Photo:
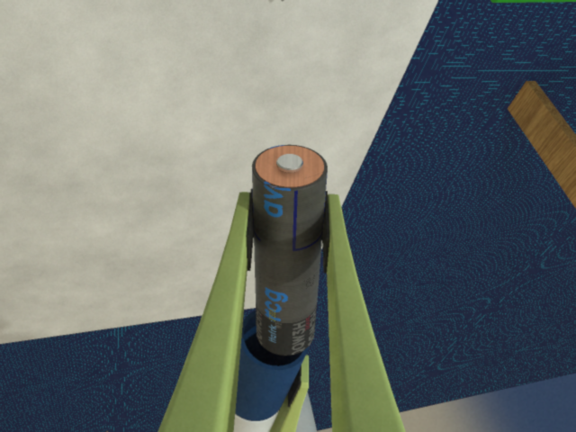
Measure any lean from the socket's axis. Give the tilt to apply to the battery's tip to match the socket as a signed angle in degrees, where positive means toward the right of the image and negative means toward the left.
-12.2°
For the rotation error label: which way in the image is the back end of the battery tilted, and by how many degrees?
Left, 12.2°
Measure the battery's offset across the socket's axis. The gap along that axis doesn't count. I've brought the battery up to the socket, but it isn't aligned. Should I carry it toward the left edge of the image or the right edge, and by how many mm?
The left edge, 3 mm
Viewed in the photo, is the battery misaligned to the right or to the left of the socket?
Right
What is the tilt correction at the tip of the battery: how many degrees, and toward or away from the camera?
3.0° away from the camera
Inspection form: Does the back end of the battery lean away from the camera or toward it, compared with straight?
The back end leans 3.0° away from the camera.
